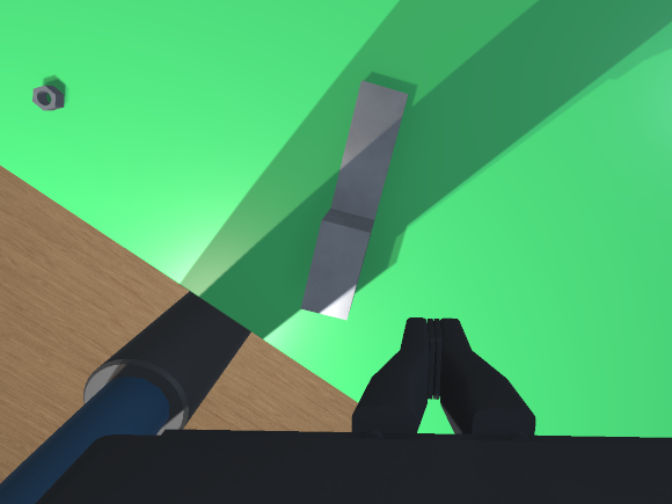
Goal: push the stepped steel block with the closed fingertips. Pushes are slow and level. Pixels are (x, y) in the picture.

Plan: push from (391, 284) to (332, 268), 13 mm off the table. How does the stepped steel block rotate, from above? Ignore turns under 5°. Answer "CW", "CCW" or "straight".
CW
